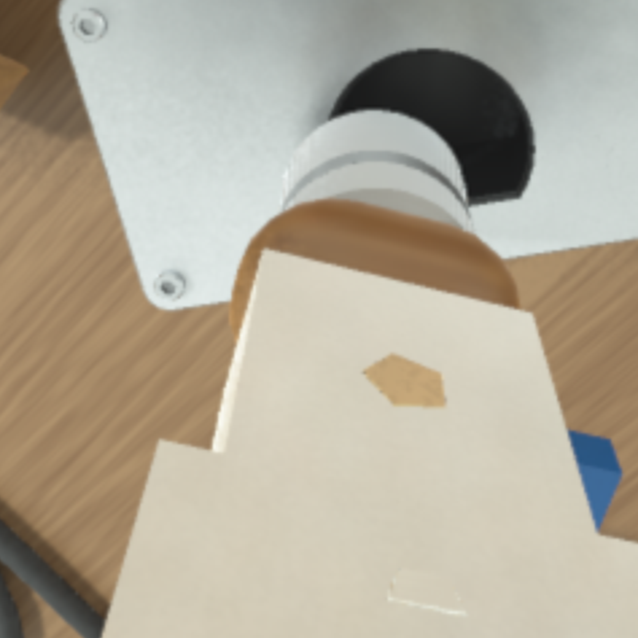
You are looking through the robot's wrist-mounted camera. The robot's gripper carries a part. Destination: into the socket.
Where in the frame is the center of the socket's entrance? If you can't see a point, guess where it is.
(429, 149)
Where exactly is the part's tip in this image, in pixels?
(373, 192)
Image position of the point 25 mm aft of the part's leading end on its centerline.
(375, 272)
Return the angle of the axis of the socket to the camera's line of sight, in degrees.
21.3
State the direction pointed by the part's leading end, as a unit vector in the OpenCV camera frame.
[-0.03, -0.33, 0.94]
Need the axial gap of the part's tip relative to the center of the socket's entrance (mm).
8.1
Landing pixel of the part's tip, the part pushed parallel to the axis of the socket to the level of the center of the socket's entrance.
(378, 171)
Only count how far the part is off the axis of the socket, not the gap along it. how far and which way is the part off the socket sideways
7.2 mm left
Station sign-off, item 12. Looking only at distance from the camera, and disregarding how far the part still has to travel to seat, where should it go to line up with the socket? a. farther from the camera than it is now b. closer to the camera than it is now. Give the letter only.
b
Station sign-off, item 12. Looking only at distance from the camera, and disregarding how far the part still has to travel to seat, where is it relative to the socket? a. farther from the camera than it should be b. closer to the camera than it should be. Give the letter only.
a
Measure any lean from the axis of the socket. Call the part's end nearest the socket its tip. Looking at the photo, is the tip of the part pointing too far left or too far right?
It's pointing too far left.
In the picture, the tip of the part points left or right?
left
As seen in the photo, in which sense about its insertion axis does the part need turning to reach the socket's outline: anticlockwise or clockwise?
anticlockwise
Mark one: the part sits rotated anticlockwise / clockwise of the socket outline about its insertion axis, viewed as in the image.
clockwise
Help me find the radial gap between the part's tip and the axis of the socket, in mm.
8.9
